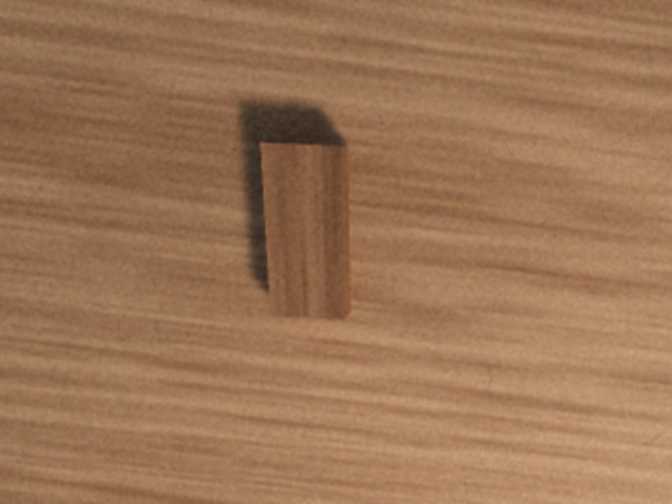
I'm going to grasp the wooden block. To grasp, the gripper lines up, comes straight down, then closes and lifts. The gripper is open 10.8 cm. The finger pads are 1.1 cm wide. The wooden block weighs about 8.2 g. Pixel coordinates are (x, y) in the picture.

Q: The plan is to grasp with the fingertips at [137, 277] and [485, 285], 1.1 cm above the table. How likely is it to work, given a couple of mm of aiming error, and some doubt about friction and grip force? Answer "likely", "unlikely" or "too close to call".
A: too close to call
